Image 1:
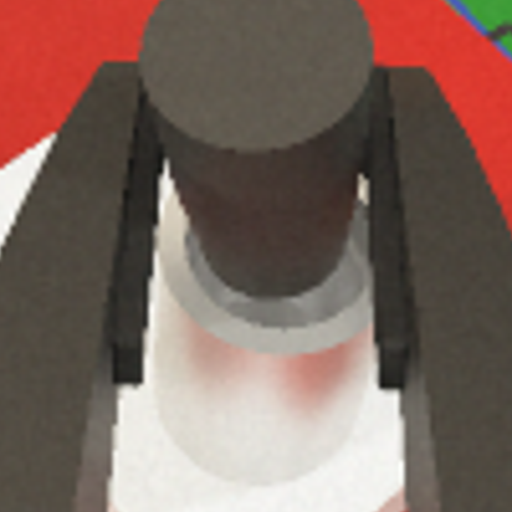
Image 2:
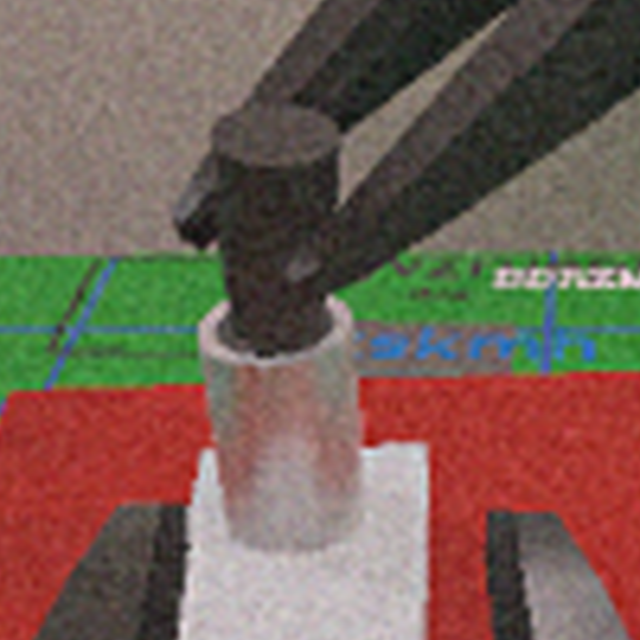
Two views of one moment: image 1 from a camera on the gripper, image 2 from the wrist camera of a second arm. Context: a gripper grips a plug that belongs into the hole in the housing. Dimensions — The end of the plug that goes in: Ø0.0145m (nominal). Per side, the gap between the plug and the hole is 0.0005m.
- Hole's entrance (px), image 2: [275, 326]
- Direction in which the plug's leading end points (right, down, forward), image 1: [0.03, 0.53, 0.85]
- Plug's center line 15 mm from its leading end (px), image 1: [264, 135]
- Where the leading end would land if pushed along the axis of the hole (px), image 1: [273, 237]
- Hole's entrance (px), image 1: [281, 240]
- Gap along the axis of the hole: 1 mm
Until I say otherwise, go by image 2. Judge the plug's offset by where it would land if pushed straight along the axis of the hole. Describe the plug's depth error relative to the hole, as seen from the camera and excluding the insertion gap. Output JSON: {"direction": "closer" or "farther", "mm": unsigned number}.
{"direction": "closer", "mm": 1}
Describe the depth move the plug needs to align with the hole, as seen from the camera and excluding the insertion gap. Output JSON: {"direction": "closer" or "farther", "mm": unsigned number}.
{"direction": "farther", "mm": 1}
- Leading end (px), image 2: [276, 322]
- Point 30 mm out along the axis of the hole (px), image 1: [316, 18]
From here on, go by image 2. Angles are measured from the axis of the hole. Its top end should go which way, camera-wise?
Away from the camera.
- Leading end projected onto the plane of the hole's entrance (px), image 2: [277, 328]
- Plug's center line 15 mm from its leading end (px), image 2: [276, 217]
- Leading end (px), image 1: [273, 232]
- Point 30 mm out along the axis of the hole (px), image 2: [249, 99]
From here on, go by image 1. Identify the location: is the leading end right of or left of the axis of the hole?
Left
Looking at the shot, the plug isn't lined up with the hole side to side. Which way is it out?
Left
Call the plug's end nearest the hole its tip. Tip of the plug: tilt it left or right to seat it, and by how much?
Left by 6°
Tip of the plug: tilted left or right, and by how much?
Right by 6°
